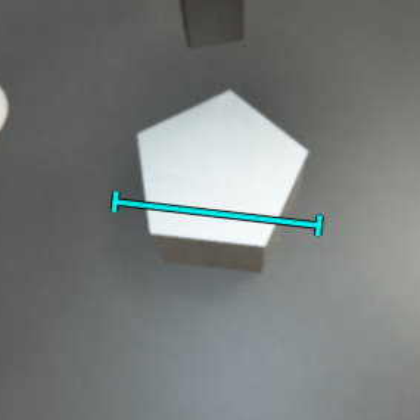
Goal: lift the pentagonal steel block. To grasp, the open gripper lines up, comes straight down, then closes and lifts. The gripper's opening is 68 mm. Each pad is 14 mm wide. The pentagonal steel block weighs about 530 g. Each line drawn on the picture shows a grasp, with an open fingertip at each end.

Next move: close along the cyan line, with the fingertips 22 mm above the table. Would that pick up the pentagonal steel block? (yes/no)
yes
